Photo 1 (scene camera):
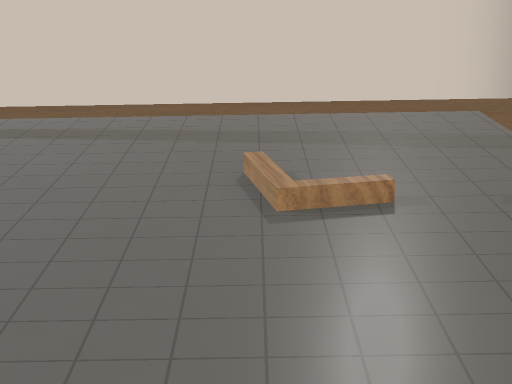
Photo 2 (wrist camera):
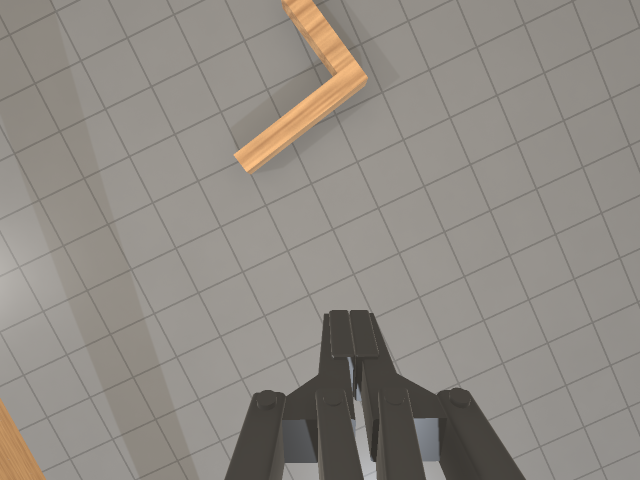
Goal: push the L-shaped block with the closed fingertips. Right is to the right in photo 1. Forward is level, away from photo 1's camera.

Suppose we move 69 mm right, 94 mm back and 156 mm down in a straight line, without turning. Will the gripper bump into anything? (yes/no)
no
